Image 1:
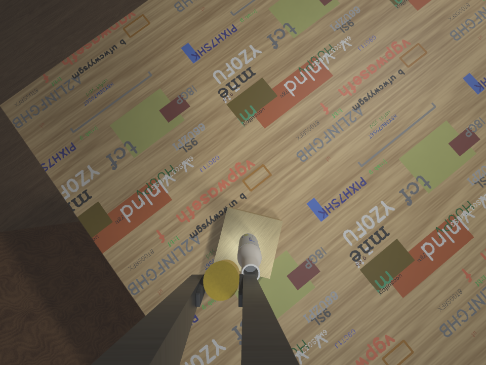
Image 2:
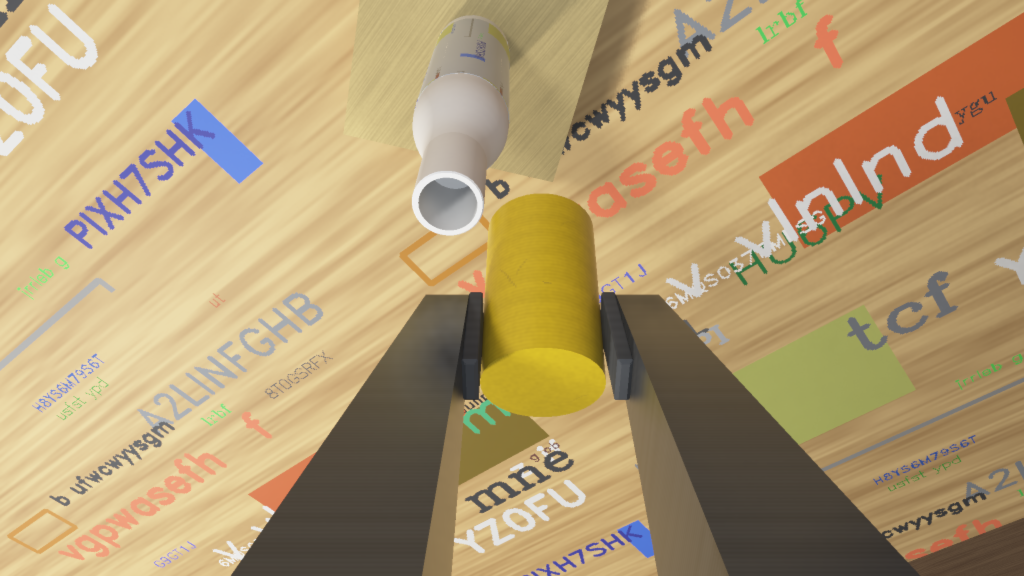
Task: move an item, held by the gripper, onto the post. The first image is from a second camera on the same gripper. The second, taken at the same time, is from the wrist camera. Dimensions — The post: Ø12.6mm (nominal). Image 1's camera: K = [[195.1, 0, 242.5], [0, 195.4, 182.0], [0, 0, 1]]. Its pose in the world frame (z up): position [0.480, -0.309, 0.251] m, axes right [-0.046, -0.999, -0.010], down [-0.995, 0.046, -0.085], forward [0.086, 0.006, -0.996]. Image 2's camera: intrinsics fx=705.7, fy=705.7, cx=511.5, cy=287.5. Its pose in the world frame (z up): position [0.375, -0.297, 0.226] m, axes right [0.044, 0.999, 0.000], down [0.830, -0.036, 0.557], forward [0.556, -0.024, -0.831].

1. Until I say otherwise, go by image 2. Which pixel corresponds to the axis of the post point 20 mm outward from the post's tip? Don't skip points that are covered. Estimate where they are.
(437, 265)

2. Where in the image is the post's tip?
(447, 204)

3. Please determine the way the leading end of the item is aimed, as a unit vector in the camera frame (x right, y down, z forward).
[0.02, -0.76, 0.65]

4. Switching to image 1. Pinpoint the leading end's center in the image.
(225, 274)

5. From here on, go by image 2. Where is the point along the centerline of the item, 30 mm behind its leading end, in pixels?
(542, 382)

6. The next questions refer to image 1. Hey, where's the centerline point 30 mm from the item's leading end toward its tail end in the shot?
(221, 280)

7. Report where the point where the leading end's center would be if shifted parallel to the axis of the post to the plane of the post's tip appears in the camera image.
(226, 270)

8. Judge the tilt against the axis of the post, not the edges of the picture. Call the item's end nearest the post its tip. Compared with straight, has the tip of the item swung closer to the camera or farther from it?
farther

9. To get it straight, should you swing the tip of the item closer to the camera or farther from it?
closer

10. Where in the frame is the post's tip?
(250, 273)

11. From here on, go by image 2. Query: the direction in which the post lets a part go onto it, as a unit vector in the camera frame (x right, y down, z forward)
[0.00, -0.56, 0.83]

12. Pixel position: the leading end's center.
(540, 231)

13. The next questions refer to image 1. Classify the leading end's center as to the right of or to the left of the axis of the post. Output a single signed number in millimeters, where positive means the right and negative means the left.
-16

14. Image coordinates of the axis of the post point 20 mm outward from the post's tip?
(251, 287)

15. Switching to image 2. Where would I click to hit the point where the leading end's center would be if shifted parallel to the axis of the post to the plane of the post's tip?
(539, 213)
